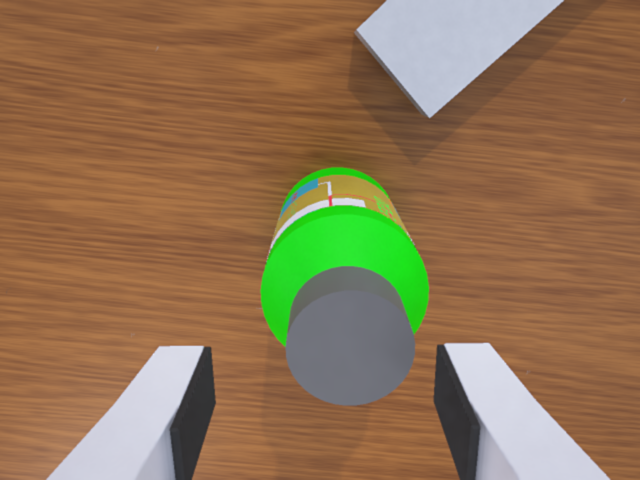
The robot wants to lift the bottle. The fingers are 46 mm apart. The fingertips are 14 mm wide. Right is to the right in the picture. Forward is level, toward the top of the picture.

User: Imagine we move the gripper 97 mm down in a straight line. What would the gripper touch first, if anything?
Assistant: The bottle
